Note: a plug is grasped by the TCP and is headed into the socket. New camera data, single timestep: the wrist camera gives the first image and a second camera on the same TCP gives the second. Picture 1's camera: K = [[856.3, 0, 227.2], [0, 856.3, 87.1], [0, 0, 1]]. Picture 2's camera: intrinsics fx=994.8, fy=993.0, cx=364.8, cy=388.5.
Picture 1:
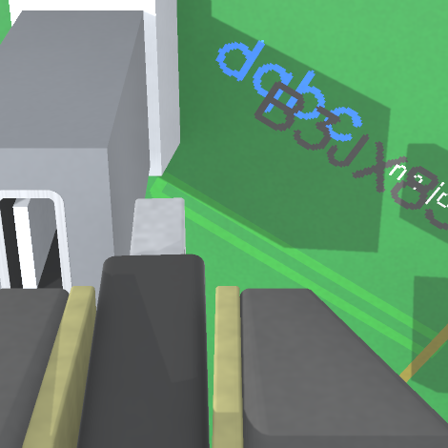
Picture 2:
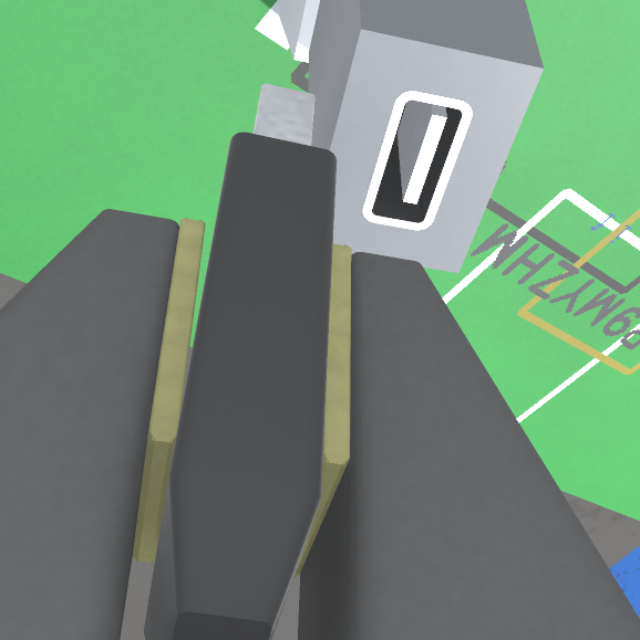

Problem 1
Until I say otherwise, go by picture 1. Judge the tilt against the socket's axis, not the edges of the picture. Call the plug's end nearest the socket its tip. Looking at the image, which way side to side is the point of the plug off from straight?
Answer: Left
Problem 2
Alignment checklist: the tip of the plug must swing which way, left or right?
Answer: right
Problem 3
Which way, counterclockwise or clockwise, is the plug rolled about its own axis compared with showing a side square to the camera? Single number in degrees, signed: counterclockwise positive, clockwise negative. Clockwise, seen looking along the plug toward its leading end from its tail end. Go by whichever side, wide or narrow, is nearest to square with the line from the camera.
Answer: +4.1
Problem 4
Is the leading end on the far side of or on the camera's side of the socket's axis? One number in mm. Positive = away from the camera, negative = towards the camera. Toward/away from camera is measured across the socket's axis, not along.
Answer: -3.8
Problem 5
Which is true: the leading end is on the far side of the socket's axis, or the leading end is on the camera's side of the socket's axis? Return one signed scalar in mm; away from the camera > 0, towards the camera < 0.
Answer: -3.8
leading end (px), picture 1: (162, 250)
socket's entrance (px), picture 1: (32, 253)
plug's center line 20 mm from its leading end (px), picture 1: (154, 415)
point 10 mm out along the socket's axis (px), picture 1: (8, 324)
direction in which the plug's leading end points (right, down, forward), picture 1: [-0.04, -0.44, 0.90]
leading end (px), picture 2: (276, 147)
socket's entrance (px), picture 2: (415, 164)
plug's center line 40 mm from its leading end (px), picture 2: (230, 521)
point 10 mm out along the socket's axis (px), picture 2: (422, 236)
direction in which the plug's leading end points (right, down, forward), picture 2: [0.01, -0.73, 0.69]
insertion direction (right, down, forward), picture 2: [-0.03, -0.75, 0.67]
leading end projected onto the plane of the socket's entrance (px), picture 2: (276, 145)
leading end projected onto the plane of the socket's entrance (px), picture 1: (162, 247)
